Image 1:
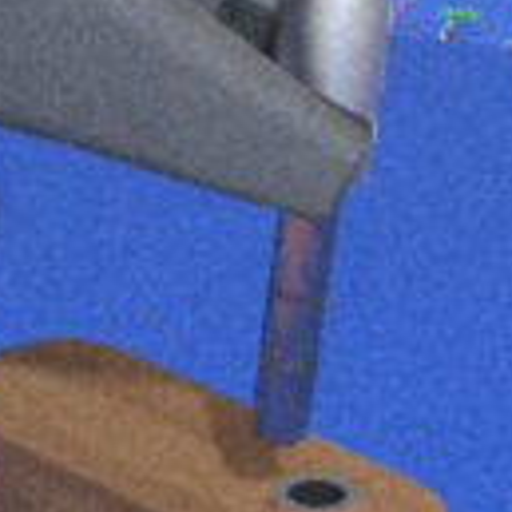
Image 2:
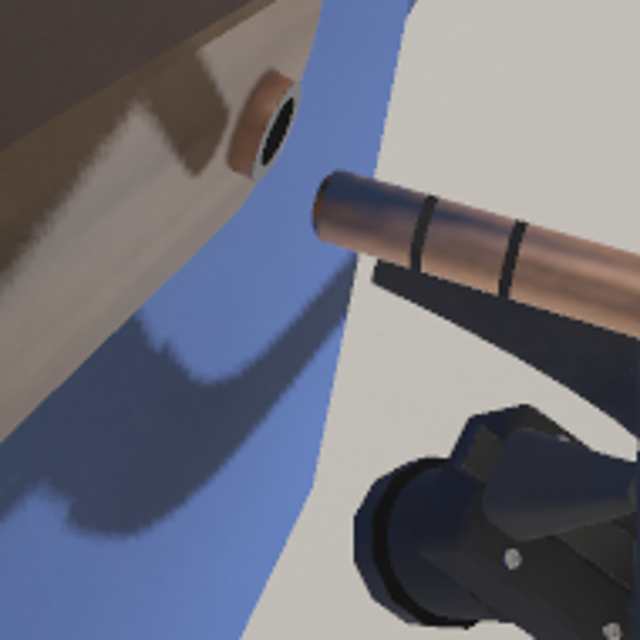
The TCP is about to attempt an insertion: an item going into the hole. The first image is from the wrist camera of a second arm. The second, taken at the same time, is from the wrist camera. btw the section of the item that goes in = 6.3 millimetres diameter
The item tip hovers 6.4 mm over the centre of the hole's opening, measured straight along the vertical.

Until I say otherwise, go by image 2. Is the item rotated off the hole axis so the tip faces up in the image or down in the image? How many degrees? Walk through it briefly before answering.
Tip at (320, 201)
20 mm back along its center line: (549, 269)
If it were straight, that would be at (539, 303)
The difference has a component of 35.5 px up in the image
At about 12.37 px/mm, that's 35.5 / 12.37 = 2.9 mm
Its back end leans asin(2.9 / 20) = 8° that way, so its tip points down in the image
Answer: down, 8 degrees

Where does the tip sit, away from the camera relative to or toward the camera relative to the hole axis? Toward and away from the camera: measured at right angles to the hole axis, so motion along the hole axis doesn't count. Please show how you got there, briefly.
Image 2: tip at (320, 201), hole at (277, 131)
Image 1: tip at (277, 439), hole at (316, 494)
Let g be the gap along the axis, d the offset away from image 2's camera, and s the offset downward in image 2
s ≈ 4.0 mm
In image 2 it looks 5.8 mm out along the axis: 0.98 g + 0.21 d = 5.8
In image 1 it looks 5.8 mm out along the axis: 0.89 g - 0.43 d - 0.16 s = 5.8
Solving: g = 6.3 mm, d = -1.9 mm
Answer: toward

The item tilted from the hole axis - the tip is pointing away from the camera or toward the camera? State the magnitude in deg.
away, 3 degrees

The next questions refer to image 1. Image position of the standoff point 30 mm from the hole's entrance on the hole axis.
(322, 239)

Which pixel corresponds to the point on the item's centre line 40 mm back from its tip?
(327, 78)

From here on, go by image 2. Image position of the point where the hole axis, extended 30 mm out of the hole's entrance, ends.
(598, 277)

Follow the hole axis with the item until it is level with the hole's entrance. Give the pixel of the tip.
(254, 171)

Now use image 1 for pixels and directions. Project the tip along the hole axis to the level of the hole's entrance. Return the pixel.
(276, 491)
